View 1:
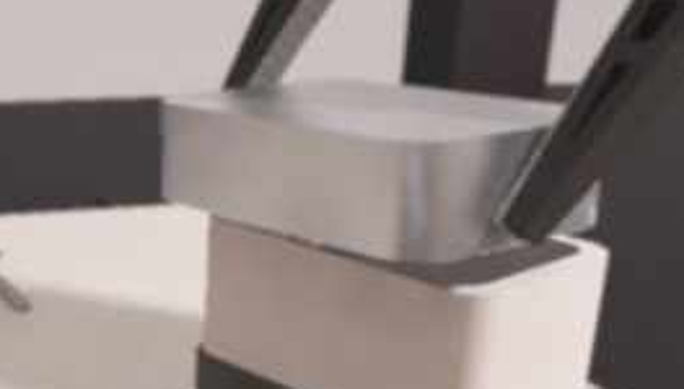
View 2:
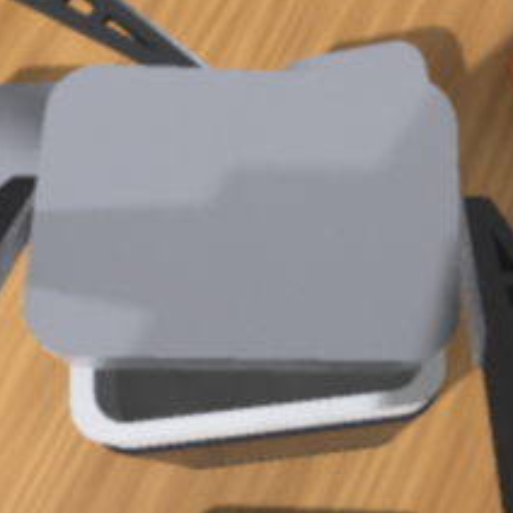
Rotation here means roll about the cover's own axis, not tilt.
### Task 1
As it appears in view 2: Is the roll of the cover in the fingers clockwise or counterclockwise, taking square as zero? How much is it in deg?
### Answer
Counterclockwise, 2°
